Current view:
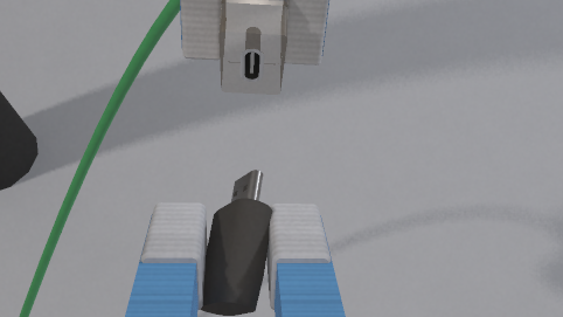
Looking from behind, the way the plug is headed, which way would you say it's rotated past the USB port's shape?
Clockwise.
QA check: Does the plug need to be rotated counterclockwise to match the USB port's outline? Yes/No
Yes
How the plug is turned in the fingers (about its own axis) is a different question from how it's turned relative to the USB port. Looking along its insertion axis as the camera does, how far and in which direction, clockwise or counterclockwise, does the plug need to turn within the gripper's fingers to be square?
It needs to turn 29° counterclockwise in the fingers.
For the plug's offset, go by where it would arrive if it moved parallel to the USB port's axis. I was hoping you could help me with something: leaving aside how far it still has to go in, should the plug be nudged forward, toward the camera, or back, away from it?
back
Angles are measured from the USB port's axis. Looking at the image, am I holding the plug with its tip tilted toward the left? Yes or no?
No
